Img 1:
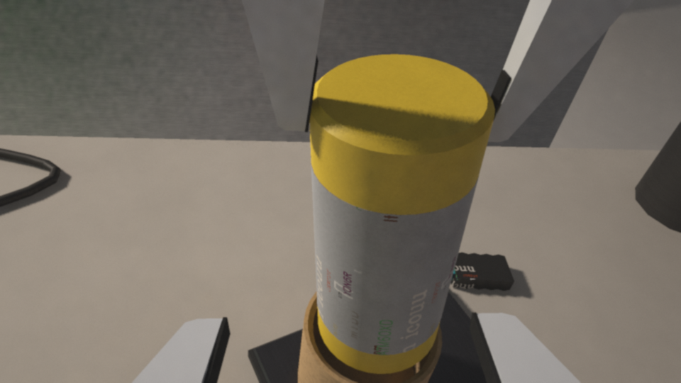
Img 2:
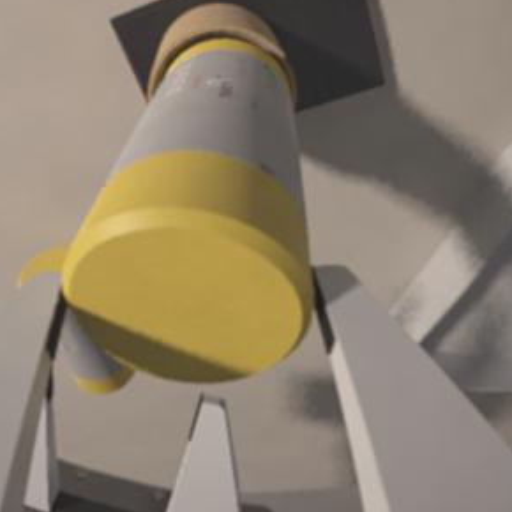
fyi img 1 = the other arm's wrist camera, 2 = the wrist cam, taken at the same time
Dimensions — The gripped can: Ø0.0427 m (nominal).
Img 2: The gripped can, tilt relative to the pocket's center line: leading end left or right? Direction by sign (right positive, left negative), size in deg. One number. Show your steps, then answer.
Leading end at (226, 99)
50 mm back along its center line: (210, 180)
If it were straight, that would be at (234, 181)
The difference has a component of 23.0 px left
At about 4.23 px/mm, that's 23.0 / 4.23 = 5.4 mm
Its rear end leans asin(5.4 / 50) = 6° that way, so its leading end points right
Answer: 6
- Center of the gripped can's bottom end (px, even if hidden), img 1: (377, 320)
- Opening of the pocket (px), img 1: (373, 326)
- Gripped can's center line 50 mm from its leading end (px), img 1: (387, 223)
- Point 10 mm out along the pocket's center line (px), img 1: (377, 309)
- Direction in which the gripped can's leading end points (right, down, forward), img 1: [0.00, 0.74, 0.67]
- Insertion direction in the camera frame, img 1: [-0.11, 0.74, 0.66]
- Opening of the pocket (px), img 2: (222, 99)
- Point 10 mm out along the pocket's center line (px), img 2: (223, 111)
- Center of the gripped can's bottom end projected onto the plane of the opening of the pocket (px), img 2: (226, 97)
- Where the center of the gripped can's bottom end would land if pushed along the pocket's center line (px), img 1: (375, 324)
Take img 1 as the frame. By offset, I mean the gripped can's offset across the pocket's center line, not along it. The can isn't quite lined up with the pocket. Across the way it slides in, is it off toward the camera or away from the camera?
away
